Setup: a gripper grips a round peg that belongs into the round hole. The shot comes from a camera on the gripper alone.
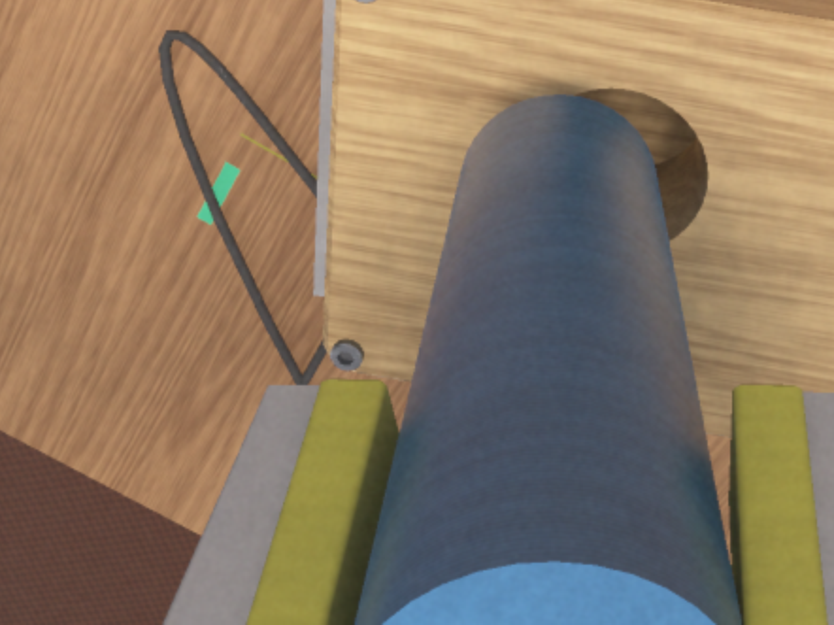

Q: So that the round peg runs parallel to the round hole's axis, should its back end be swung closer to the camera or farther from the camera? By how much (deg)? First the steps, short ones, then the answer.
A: Tip at [558, 187]
50 mm back along its center line: [555, 366]
If it were straight, that would be at [496, 391]
The difference has a component of 35.9 px closer to the camera
At about 7.04 px/mm, that's 35.9 / 7.04 = 5.1 mm
Its back end leans asin(5.1 / 50) = 6° that way, so its tip points farther from the camera
Final answer: 6 degrees farther
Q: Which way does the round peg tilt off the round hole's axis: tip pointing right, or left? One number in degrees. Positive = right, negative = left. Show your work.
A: Tip at [558, 187]
50 mm back along its center line: [555, 366]
If it were straight, that would be at [496, 391]
The difference has a component of 50.3 px right
At about 8.66 px/mm, that's 50.3 / 8.66 = 5.8 mm
Its back end leans asin(5.8 / 50) = 7° that way, so its tip points left
Final answer: -7
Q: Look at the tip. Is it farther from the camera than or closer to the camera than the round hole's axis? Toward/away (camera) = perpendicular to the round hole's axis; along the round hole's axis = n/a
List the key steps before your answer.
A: Tip at [558, 187], round hole at [615, 173]
Gap along the axis ≈ 12.6 mm
Pushed straight in, it lands at [569, 152]
Its miss has a component of 9.6 px closer to the camera
Scale that way ≈ 5.28 px/mm
Offset = 9.6 / 5.28 = 1.8 mm
Final answer: Closer
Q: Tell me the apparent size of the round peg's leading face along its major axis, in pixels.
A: 197
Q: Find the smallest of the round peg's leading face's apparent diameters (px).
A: 180
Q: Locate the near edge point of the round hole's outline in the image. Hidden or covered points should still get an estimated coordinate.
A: [636, 91]
